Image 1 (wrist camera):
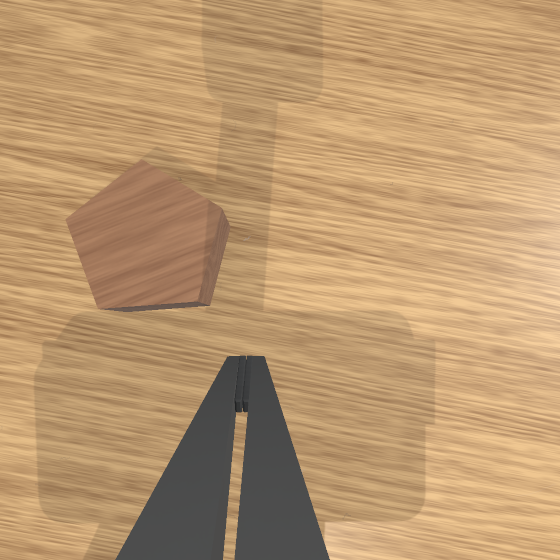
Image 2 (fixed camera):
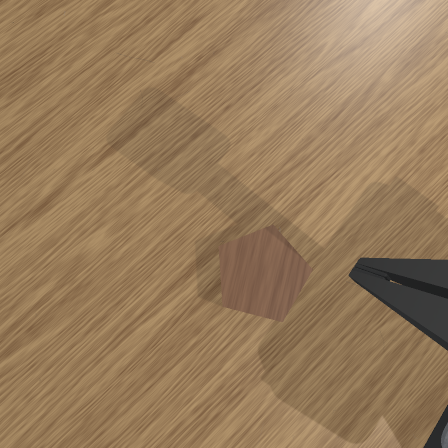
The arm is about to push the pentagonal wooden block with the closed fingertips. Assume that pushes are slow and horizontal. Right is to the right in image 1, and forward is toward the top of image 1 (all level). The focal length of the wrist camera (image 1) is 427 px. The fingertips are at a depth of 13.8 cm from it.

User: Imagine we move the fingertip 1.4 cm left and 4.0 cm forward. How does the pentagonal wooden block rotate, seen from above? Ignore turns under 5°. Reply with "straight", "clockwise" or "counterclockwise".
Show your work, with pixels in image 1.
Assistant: The push goes from (246, 360) to (205, 240).
In image 1, it goes mostly up.
The center of mass is at (156, 246). Projected to the push's height, it's at (150, 242).
The push's line passes right of the center of mass.
Pushing up, right of the center of mass, turns it counterclockwise.
Answer: counterclockwise

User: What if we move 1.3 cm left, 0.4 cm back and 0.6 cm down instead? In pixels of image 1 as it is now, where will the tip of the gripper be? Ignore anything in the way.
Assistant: (208, 372)

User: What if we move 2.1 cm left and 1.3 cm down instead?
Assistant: (189, 357)

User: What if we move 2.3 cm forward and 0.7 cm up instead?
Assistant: (245, 288)

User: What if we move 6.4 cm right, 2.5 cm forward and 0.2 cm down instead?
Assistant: (437, 286)
